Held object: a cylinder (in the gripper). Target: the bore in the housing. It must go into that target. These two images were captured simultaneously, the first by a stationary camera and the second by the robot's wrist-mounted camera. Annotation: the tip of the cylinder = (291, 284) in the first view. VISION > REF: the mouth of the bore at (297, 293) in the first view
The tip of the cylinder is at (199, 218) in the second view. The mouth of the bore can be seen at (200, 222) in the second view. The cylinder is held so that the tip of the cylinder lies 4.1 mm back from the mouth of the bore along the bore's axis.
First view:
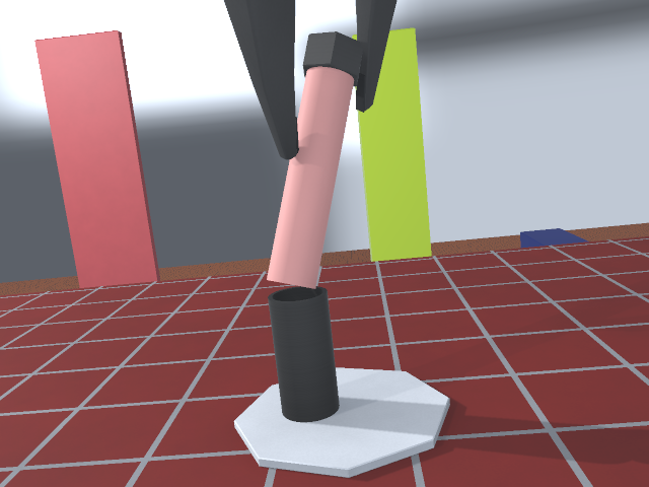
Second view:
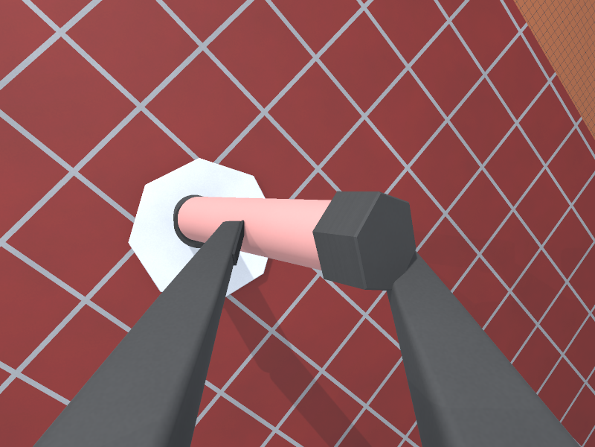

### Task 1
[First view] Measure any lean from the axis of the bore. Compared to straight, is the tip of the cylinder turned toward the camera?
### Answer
Yes

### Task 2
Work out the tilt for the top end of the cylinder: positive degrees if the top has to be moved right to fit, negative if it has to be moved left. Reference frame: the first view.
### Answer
-17.4°

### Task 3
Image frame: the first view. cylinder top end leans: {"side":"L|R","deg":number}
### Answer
{"side":"R","deg":17.4}

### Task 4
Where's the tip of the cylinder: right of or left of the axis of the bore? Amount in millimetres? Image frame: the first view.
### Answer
2.3 mm left
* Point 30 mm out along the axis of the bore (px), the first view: (289, 224)
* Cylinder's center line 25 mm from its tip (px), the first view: (301, 227)
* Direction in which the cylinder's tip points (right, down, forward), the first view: [-0.18, 0.98, -0.08]
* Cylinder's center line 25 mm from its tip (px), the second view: (225, 222)
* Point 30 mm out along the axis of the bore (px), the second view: (206, 229)
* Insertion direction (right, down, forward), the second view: [-0.33, -0.09, 0.94]
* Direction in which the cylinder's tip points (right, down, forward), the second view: [-0.66, -0.07, 0.75]
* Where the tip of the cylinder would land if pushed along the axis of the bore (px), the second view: (198, 218)
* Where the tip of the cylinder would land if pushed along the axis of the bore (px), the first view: (292, 293)
